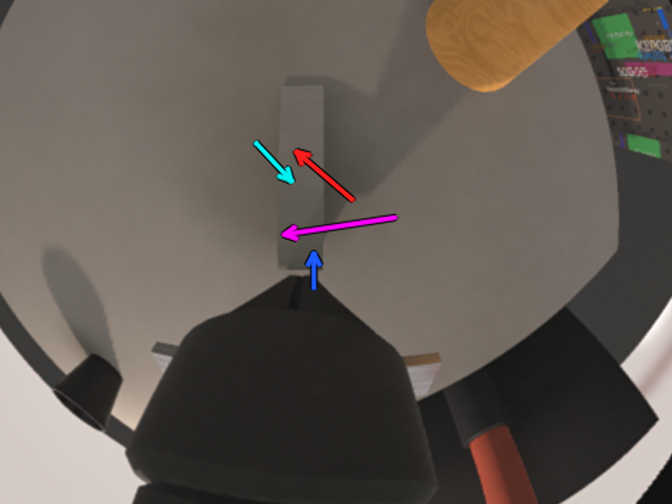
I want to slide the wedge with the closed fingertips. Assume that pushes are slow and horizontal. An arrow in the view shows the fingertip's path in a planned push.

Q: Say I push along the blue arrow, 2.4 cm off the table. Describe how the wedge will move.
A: It slides along with almost no turn.
